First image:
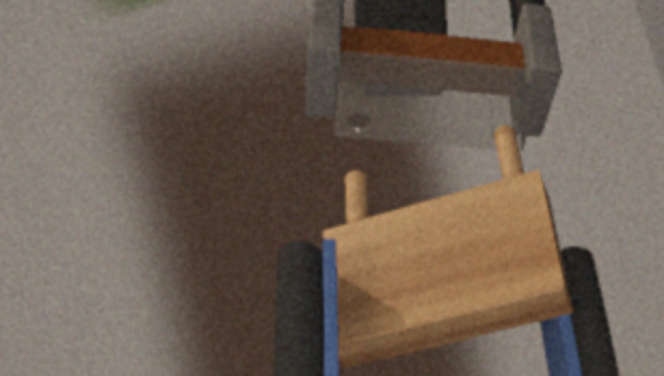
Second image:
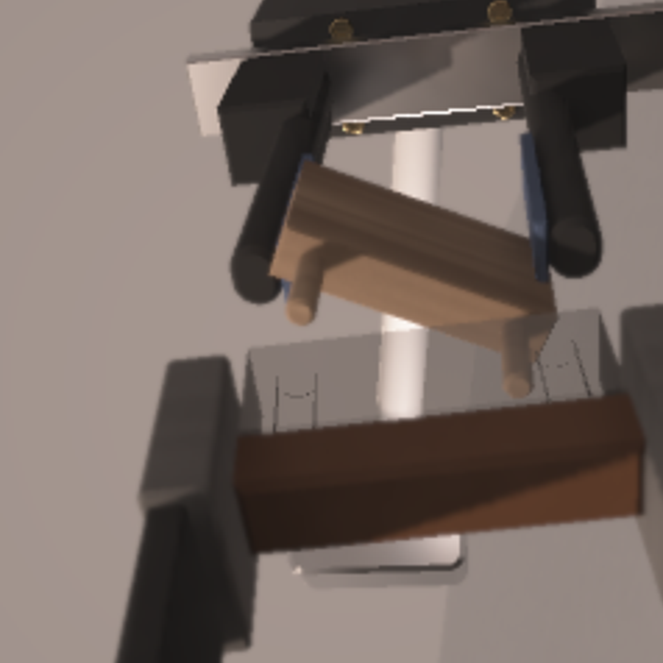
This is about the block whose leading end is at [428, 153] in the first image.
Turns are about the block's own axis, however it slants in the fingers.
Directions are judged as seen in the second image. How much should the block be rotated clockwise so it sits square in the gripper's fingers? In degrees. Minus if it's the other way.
-26

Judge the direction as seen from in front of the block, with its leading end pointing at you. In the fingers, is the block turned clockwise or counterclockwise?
clockwise

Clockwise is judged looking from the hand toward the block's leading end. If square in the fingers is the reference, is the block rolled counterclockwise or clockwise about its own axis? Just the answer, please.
counterclockwise

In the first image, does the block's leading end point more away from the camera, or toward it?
away

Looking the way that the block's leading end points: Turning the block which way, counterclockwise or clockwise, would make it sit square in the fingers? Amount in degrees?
clockwise, 26°
